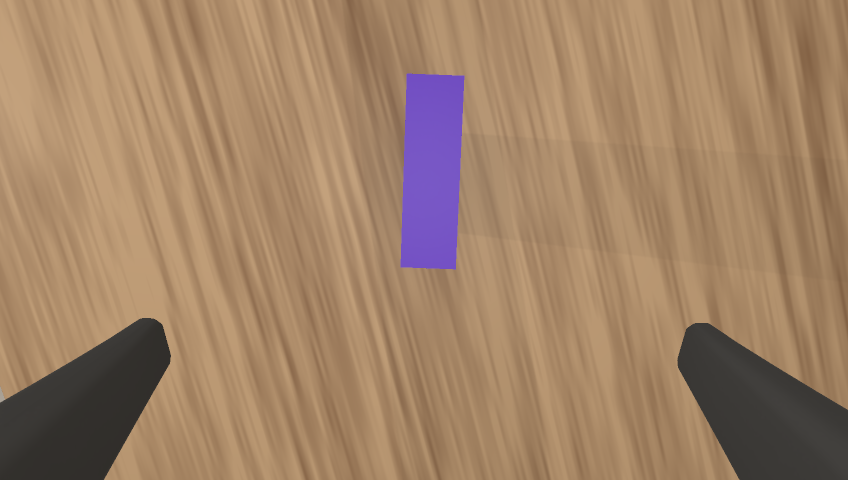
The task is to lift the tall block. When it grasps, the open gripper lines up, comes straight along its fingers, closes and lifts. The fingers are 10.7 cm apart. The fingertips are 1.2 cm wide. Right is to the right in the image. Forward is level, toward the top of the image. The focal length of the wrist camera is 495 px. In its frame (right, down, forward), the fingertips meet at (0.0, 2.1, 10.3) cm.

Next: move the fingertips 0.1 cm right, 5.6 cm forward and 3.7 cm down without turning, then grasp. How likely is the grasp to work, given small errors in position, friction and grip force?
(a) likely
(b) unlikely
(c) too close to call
a
